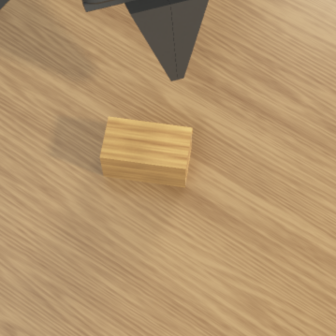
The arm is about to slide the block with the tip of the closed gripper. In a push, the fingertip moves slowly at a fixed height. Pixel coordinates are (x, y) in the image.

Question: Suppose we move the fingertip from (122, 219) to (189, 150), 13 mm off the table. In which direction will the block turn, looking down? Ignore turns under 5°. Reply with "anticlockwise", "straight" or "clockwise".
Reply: anticlockwise
